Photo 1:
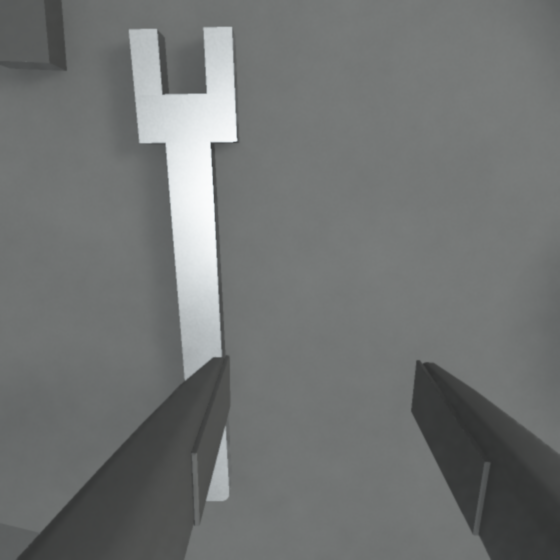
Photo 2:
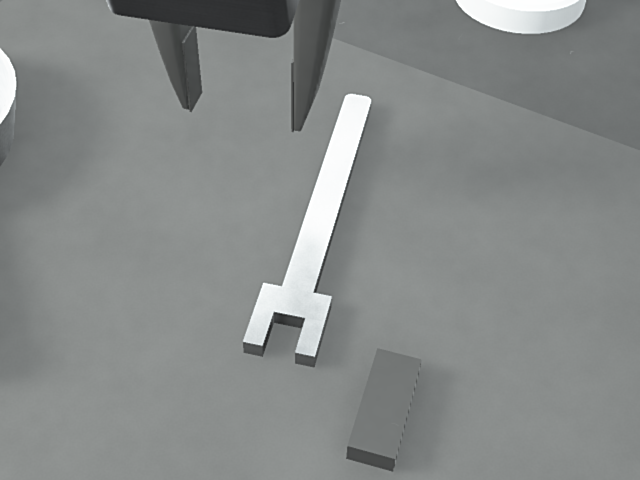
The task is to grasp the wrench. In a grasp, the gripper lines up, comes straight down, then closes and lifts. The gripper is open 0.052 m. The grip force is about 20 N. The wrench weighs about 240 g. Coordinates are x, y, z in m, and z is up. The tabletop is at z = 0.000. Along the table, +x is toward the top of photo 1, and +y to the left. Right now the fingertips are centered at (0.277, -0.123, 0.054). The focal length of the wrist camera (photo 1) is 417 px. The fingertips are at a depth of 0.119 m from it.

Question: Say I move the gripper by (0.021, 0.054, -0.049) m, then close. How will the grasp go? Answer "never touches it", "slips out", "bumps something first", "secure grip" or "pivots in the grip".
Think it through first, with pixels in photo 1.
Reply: Open fingertips: (108, 270) and (241, 273)
Their height above the table: 0.006 m
Way in: clear.
The fingers overlap it by 0.004 m from their tips.
Width at the pads: 0.015 m
Once gripped, the pads press on it head-on.
Weight: about 240 g
Center of mass: (199, 274), 0.001 m horizontally from the middle of where it's gripped
The pads can hold that.
Answer: secure grip

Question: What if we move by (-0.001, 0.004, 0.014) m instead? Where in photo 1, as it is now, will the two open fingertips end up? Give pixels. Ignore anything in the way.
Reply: (208, 411) and (414, 417)

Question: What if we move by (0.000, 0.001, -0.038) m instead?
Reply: (240, 332) and (380, 335)
